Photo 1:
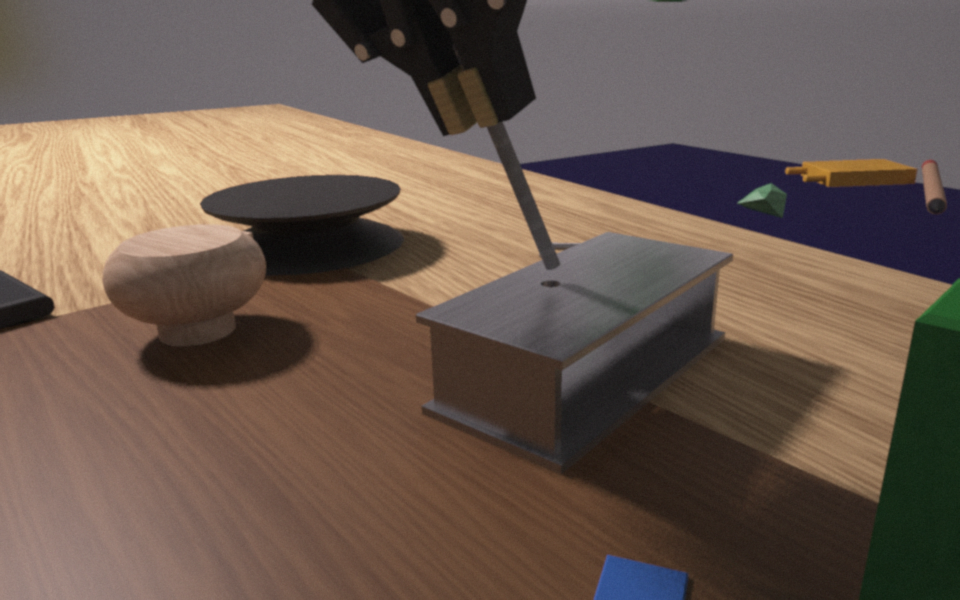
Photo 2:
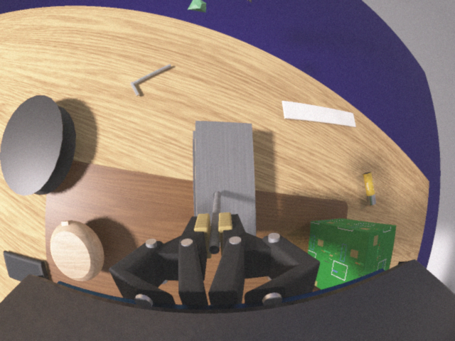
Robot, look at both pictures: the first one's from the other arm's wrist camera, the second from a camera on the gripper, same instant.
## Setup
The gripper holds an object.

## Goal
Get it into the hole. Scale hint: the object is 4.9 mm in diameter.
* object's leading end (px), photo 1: [553, 265]
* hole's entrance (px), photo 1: [550, 283]
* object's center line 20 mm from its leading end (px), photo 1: [530, 210]
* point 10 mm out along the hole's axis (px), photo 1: [551, 253]
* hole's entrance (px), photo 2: [216, 195]
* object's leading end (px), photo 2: [217, 194]
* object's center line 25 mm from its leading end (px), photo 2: [216, 206]
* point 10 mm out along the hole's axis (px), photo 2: [219, 195]
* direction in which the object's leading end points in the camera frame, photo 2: [-0.03, -0.22, 0.97]
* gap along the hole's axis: 5.5 mm
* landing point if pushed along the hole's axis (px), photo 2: [216, 193]
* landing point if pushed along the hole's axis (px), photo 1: [552, 282]

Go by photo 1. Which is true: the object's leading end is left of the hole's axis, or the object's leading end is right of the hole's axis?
right

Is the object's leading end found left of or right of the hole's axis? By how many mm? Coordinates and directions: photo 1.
0.6 mm right

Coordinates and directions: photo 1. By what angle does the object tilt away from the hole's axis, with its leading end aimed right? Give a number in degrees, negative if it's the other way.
21

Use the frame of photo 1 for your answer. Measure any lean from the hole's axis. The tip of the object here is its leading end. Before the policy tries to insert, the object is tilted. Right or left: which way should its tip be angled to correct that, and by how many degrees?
Left, 21 degrees

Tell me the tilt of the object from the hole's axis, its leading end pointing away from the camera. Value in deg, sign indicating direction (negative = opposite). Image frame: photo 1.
8

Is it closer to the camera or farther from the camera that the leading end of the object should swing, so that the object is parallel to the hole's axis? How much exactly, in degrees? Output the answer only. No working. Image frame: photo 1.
8° closer
